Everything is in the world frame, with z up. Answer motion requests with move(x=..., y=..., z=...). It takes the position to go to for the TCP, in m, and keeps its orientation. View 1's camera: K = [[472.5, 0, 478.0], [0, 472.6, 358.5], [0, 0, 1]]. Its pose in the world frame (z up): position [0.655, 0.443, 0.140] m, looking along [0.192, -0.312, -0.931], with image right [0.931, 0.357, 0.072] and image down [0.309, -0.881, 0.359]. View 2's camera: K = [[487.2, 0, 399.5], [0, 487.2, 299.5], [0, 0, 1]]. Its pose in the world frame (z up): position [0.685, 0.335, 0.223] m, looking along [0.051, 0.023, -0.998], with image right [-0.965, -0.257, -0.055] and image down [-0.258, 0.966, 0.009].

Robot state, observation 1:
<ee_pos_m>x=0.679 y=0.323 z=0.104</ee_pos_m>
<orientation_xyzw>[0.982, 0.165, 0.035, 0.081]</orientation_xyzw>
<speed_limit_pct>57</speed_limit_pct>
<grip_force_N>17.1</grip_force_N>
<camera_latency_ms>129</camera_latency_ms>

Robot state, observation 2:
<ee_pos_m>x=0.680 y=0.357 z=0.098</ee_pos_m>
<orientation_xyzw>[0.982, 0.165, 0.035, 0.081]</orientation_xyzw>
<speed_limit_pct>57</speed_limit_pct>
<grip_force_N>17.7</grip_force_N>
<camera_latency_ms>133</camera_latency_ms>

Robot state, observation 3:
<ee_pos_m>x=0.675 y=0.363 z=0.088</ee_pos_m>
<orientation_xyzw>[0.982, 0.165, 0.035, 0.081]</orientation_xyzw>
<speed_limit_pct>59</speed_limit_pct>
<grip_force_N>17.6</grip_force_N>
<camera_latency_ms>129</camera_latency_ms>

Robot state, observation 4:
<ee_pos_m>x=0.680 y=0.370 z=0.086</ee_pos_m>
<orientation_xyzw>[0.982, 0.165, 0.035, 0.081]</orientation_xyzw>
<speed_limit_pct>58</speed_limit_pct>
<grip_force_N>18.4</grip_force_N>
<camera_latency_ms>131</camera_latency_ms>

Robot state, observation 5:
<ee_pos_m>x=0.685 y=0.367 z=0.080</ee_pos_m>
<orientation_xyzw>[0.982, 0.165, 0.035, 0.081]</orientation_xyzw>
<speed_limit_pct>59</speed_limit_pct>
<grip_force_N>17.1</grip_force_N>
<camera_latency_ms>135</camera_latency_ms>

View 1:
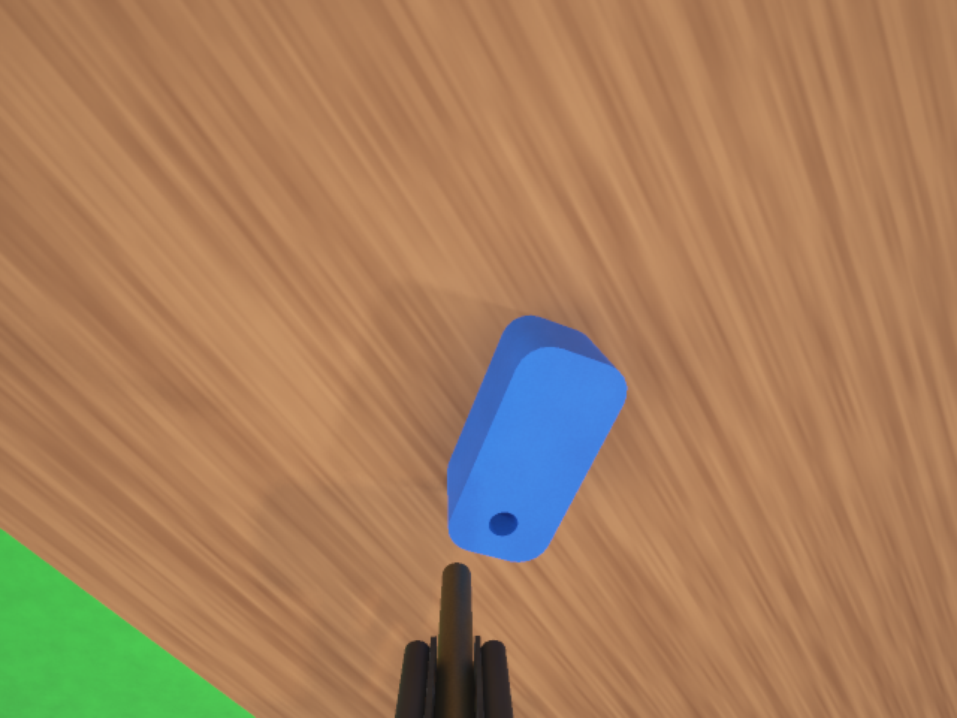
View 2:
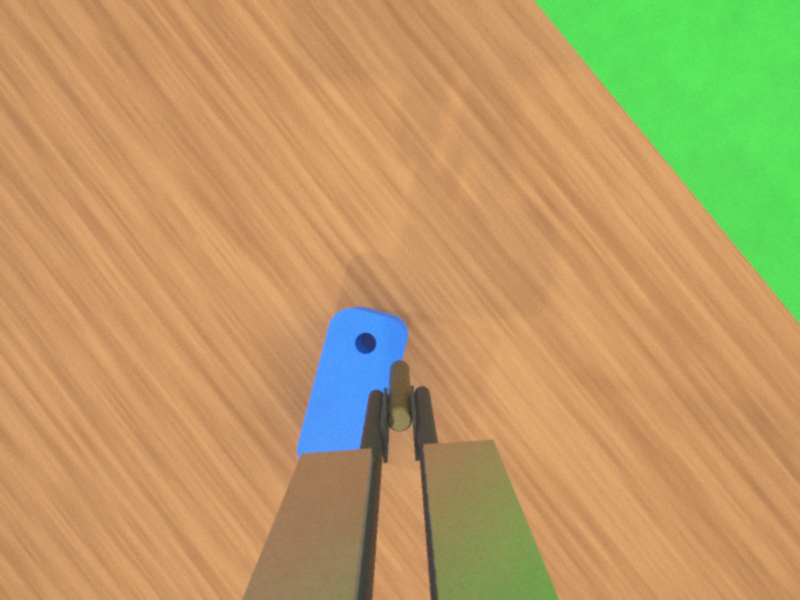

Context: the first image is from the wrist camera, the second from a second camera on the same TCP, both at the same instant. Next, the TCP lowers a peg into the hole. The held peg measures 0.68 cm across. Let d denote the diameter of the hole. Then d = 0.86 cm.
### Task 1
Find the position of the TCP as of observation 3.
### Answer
x=0.675 y=0.363 z=0.088
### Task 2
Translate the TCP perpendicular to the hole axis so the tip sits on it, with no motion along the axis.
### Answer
move(x=0.701, y=0.365, z=0.080)
